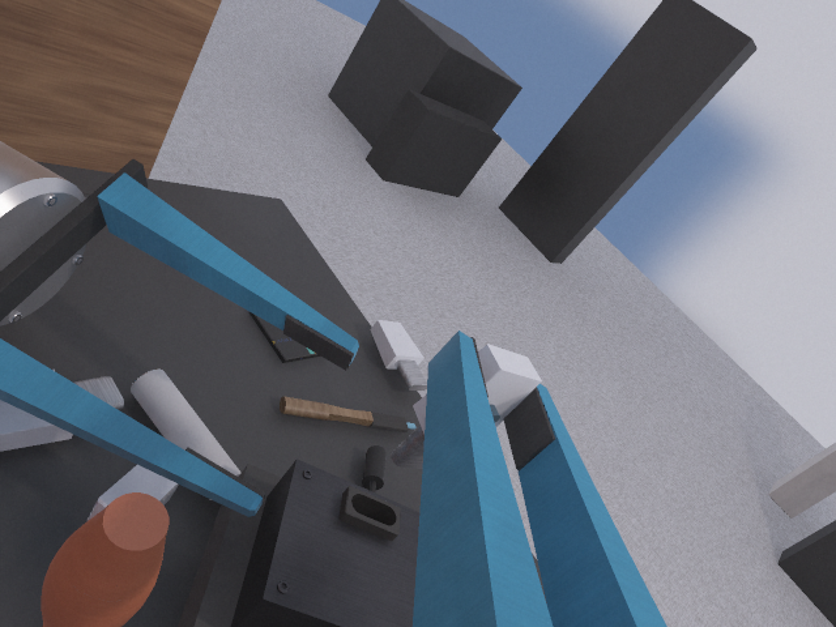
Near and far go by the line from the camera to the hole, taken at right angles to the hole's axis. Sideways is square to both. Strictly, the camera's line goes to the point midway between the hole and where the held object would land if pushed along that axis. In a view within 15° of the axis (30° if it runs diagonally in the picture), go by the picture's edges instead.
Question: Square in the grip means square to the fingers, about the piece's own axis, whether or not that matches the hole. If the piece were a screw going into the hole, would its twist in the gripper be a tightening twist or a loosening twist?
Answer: It would be a loosening twist of 25 degrees.
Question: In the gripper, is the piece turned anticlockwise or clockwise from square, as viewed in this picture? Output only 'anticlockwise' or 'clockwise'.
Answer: anticlockwise
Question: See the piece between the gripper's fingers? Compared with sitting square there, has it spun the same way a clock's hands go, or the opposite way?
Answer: It has spun the opposite way to a clock's hands, by 25°.
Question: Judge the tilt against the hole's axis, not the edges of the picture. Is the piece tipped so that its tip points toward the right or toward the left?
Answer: Its tip points toward the left.
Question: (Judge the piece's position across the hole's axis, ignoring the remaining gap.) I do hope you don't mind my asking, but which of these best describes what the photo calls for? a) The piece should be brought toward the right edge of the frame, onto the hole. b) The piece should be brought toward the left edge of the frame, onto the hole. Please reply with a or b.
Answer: a
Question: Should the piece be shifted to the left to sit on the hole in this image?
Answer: No
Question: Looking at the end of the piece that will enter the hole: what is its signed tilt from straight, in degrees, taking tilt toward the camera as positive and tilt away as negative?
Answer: 3°
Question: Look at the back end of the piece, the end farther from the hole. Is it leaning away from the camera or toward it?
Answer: Away
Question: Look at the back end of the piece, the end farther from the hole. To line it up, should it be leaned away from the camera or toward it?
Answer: Toward it
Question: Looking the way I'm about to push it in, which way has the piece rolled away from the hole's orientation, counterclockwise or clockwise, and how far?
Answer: Counterclockwise, 24°.
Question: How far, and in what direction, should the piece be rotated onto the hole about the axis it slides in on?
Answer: 24 degrees clockwise
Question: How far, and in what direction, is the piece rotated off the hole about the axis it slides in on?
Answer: 24 degrees counterclockwise
